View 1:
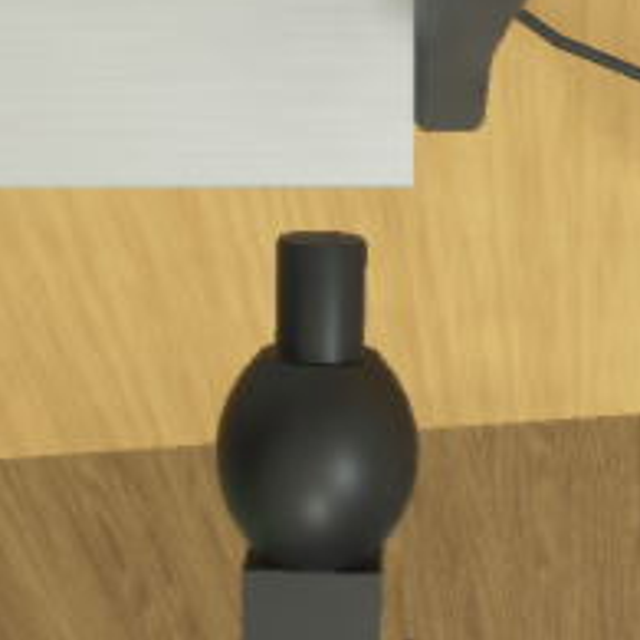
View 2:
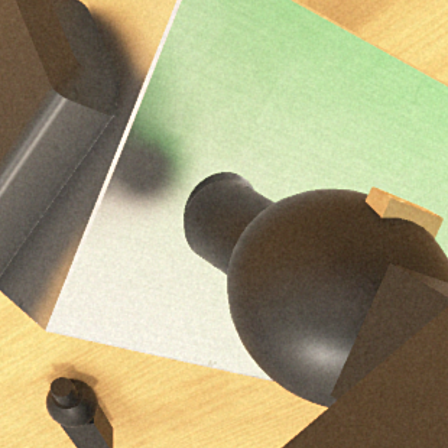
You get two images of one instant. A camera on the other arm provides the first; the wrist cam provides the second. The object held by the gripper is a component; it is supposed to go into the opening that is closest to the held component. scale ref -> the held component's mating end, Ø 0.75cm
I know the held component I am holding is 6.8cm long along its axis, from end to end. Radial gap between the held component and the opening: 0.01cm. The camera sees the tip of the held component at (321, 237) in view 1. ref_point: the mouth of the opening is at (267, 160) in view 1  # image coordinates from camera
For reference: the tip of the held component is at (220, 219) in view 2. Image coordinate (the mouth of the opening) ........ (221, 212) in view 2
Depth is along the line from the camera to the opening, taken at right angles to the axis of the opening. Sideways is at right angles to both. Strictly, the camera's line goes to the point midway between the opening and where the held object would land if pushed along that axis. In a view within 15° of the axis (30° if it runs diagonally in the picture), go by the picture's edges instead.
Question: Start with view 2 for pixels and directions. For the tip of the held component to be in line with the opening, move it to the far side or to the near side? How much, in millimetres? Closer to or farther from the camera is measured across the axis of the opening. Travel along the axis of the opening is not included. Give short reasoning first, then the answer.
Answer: View 2: tip at (220, 219), opening at (221, 212)
View 1: tip at (321, 237), opening at (267, 160)
Let g be the gap along the axis, d the offset away from view 2's camera, and s the offset downward in view 2
s ≈ 0.6 mm
In view 2 it looks 0.2 mm out along the axis: 0.58 g + 0.81 d = 0.2
In view 1 it looks 6.3 mm out along the axis: 0.99 g + 0.02 d + 0.14 s = 6.3
Solving: g = 6.4 mm, d = -4.3 mm
Answer: 4.3 mm to the far side

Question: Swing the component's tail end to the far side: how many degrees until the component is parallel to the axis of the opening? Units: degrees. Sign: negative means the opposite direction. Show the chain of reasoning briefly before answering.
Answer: If it were straight, the component would be seen about 36° from end-on
It's seen about 38° from end-on
Its tail end leans 38 - 36 = 2° to the far side, so its tip points to the near side
Answer: -2
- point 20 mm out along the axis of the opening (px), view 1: (271, 398)
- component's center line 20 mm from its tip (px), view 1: (316, 471)
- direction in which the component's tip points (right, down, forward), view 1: [0.03, -0.97, -0.24]
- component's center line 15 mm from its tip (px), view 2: (320, 284)
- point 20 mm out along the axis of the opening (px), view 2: (345, 290)
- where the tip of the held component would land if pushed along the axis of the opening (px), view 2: (183, 195)
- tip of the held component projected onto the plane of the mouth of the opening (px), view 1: (320, 159)
